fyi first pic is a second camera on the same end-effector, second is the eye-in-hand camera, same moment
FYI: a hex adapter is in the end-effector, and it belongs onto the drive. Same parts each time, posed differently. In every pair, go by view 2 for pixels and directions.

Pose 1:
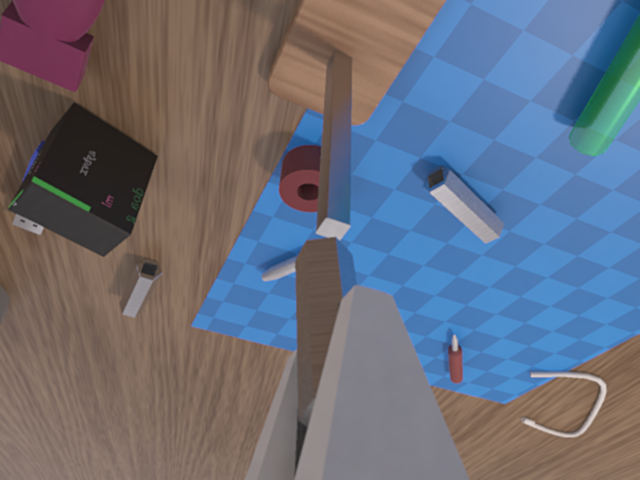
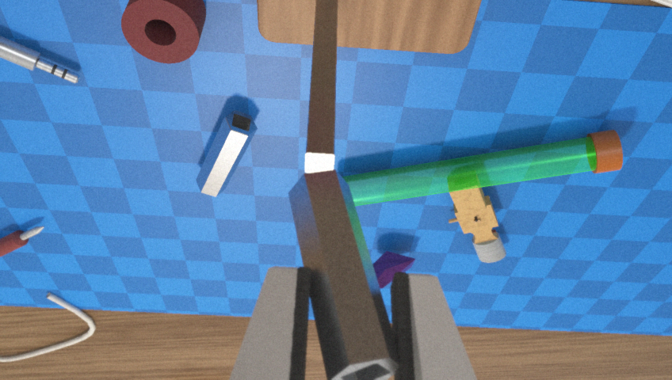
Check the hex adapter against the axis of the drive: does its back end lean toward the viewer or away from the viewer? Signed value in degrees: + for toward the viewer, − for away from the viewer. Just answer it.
-0.2
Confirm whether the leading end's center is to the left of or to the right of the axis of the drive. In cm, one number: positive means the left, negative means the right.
0.00
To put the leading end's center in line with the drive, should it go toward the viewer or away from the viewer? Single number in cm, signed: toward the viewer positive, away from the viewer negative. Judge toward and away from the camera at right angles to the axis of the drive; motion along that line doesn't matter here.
-0.20
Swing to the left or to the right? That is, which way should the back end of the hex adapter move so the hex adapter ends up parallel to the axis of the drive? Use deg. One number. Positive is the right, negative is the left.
-13.1

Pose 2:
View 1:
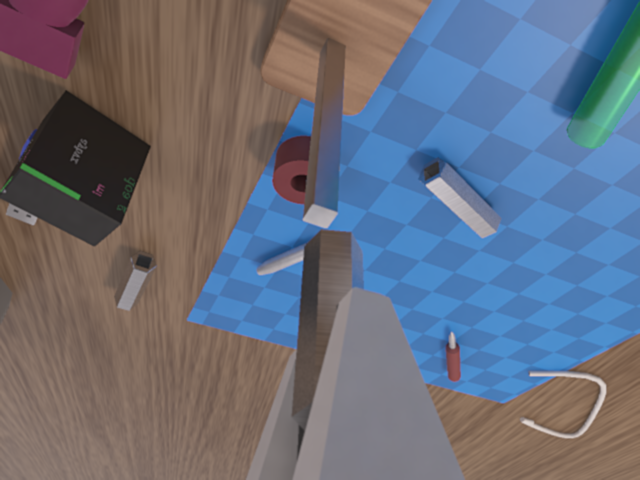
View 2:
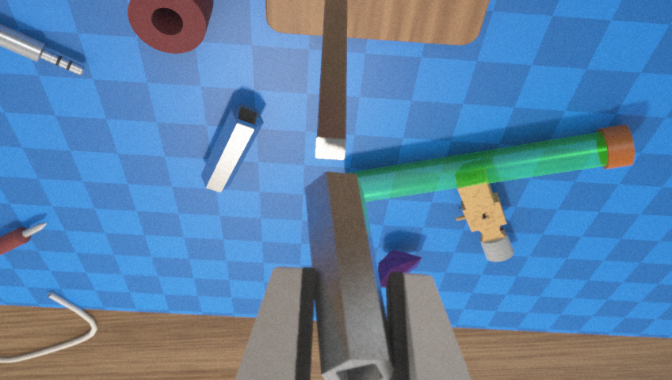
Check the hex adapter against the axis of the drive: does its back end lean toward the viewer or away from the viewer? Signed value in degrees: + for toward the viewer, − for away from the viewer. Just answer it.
1.2
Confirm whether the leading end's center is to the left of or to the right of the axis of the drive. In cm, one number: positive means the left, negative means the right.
-0.11
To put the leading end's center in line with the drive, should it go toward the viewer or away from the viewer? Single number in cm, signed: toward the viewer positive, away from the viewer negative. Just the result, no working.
0.33
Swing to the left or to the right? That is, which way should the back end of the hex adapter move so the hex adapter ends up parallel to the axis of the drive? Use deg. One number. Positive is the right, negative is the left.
-6.9

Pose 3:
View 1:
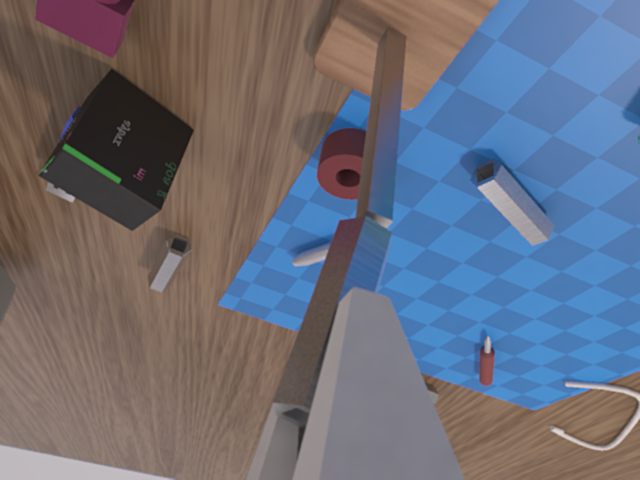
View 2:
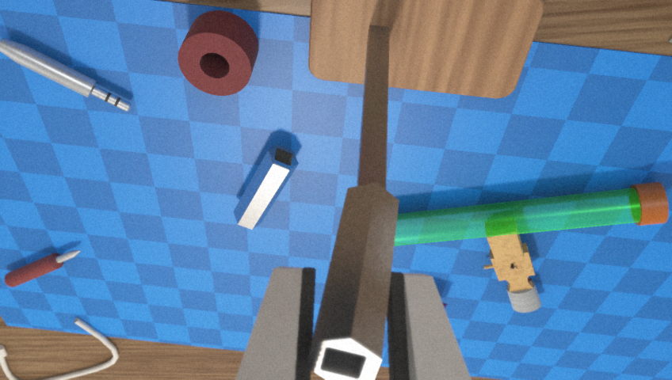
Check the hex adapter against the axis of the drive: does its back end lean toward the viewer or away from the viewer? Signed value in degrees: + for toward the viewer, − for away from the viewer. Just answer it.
8.3
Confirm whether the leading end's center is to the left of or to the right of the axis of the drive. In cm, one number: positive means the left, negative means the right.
-0.01
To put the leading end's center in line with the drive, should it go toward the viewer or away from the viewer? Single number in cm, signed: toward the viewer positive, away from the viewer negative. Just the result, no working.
-0.15
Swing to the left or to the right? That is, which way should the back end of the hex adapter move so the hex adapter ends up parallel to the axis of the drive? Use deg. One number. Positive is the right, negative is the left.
4.4

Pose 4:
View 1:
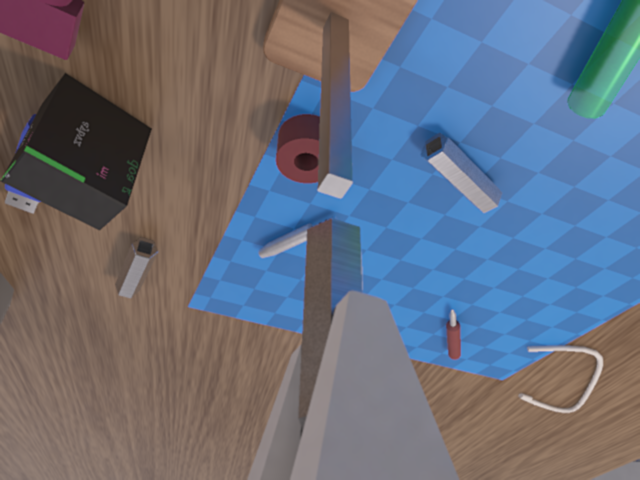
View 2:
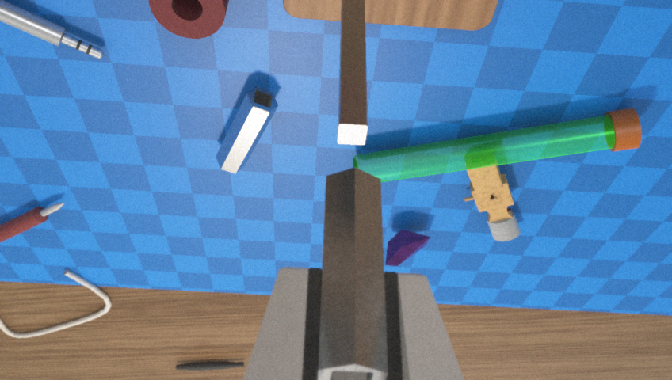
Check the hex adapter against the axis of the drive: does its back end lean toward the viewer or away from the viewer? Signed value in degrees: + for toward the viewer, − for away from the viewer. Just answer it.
0.0
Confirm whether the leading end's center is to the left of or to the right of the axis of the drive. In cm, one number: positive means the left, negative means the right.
0.00
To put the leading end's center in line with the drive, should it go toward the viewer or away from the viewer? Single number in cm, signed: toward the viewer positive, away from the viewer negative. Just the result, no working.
0.00
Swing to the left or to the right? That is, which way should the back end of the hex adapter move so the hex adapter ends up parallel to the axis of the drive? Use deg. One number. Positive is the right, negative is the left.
0.0

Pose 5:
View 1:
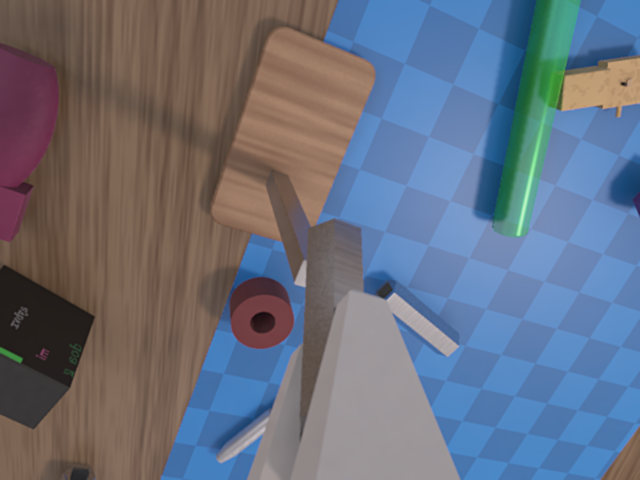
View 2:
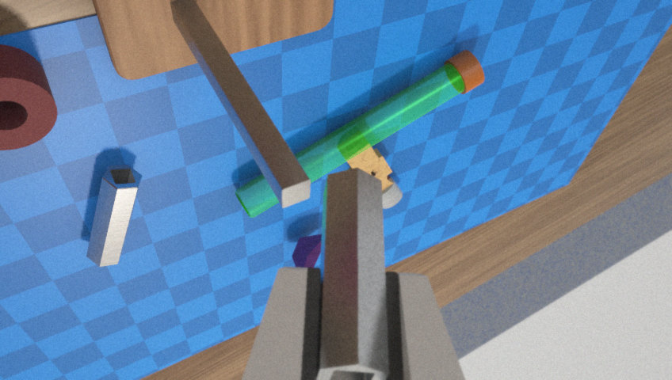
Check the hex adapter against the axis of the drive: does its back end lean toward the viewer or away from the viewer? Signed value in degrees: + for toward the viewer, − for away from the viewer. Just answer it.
12.2
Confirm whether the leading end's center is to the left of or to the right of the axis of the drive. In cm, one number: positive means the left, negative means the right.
-1.06
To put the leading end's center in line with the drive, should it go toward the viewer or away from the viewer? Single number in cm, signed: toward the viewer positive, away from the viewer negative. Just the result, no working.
0.47
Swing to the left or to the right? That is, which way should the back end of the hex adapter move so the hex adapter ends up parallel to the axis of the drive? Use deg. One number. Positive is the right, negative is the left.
27.2
